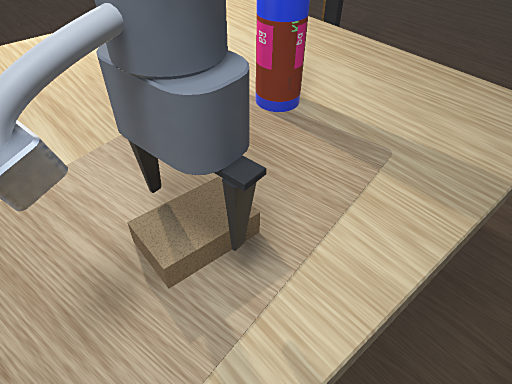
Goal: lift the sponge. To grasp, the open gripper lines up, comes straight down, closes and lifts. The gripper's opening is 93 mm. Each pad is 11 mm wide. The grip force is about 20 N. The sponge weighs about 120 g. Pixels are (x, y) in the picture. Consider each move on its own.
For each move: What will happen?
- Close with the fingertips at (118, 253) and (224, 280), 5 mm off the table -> It slips out as the fingers close.
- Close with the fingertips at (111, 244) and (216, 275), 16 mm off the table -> It slips out as the fingers close.
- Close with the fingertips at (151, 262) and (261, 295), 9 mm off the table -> A finger hits the sponge on the way in.
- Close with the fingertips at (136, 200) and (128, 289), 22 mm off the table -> It slips out as the fingers close.
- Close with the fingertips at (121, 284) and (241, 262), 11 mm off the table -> It slips out of the fingers as they lift.
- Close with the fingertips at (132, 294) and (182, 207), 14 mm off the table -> A finger hits the sponge on the way in.
